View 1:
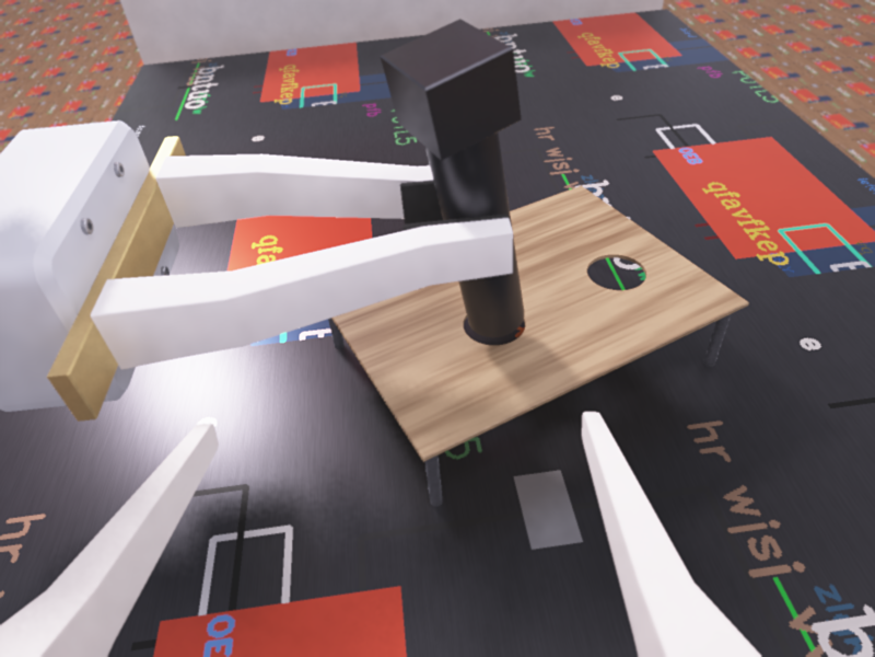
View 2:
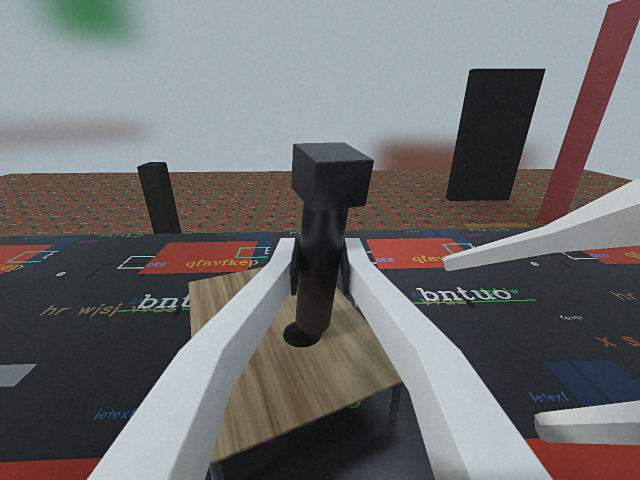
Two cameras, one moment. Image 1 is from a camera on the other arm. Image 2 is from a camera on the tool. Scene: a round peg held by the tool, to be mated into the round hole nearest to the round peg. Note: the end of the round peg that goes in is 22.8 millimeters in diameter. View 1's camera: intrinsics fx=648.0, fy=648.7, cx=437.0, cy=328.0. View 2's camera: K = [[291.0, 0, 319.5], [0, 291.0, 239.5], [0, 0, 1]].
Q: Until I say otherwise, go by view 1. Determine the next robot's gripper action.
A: Tilt the round peg's top 7° right and 6° to the far side, pivoting on its tip. Shift the round peg 6.9 mm to the far side. Then guide it straight in.
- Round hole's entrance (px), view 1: (494, 323)
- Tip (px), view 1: (496, 315)
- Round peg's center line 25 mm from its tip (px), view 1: (487, 271)
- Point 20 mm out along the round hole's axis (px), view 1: (494, 286)
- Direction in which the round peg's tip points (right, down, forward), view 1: [0.20, 0.64, 0.74]
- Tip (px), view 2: (312, 320)
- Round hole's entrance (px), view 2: (302, 332)
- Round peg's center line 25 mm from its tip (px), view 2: (316, 292)
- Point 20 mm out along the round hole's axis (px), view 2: (301, 308)
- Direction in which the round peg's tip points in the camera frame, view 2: [-0.09, 0.84, 0.54]
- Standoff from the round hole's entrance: 10.7 mm
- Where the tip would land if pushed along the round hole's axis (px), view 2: (312, 333)
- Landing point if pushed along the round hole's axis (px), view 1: (496, 334)
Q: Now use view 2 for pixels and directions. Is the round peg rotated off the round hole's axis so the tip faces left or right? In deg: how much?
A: 5° left
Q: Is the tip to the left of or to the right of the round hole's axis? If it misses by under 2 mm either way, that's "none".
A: Right
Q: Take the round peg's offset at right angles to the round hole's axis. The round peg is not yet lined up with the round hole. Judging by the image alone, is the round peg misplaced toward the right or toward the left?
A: Toward the right
